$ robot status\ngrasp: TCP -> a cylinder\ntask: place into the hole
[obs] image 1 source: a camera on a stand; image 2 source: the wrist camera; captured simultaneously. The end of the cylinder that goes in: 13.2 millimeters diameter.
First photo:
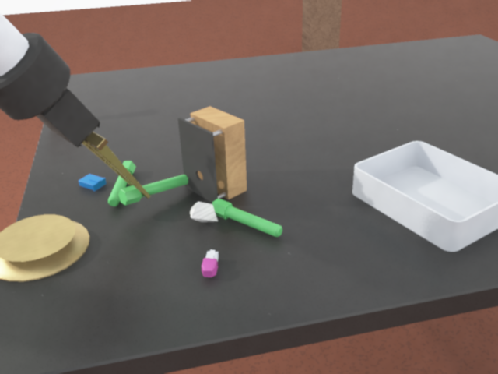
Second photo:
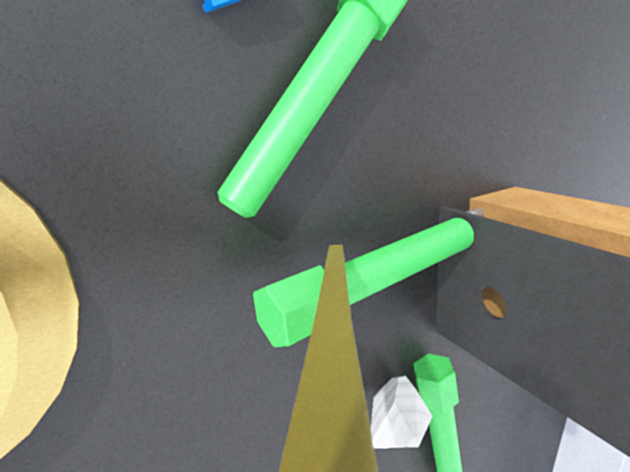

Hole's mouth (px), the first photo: (199, 175)
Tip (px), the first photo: (186, 179)
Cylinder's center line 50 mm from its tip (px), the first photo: (153, 188)
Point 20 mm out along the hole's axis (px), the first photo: (186, 181)
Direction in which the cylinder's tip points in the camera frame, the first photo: [0.73, -0.23, 0.65]
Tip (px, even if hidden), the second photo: (462, 232)
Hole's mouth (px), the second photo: (490, 303)
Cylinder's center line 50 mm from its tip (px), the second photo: (376, 270)
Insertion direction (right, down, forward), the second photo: [0.88, -0.22, 0.43]
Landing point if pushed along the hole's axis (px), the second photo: (465, 231)
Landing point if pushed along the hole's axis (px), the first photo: (187, 178)
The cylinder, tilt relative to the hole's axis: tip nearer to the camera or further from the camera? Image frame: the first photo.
Further
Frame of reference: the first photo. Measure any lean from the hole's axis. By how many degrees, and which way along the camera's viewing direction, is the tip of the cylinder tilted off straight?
5° away from the camera
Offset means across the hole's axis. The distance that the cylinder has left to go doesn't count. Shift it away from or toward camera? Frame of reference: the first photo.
Toward
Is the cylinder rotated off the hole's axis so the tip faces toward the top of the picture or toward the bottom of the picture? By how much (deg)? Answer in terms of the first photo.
Down, 7°
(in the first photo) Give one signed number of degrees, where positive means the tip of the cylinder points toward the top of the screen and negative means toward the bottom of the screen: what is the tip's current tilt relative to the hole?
-7
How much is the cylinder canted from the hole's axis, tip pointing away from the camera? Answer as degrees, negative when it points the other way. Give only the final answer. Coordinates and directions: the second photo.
7
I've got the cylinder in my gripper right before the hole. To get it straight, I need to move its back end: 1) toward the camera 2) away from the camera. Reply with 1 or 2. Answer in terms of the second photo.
2
